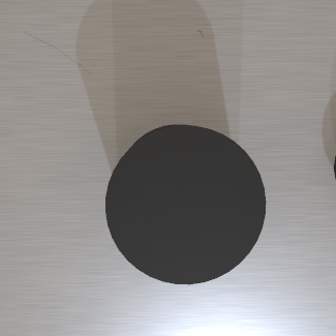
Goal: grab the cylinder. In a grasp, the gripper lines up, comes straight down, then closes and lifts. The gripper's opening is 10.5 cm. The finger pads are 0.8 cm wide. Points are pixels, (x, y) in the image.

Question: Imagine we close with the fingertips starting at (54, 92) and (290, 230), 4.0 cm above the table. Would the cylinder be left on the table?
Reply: No
